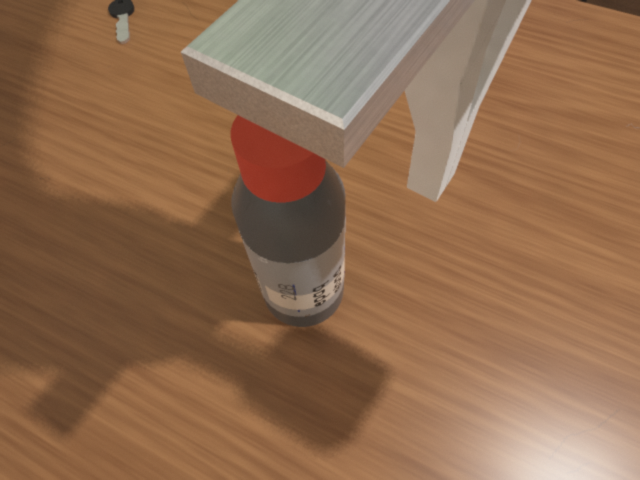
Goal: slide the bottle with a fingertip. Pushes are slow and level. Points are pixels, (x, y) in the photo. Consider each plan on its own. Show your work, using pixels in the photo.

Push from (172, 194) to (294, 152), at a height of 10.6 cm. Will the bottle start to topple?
Center of mass: (295, 238)
The push is 10.6 cm up, and the edge of the base is 2.1 cm past the center of mass.
Tipping takes table friction over about 0.2, and most tables have more.
Answer: Yes.

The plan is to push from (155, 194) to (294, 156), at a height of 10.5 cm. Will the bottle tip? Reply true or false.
Center of mass: (295, 238)
The push is 10.5 cm up, and the edge of the base is 2.1 cm past the center of mass.
Tipping takes table friction over about 0.2, and most tables have more.
Answer: true
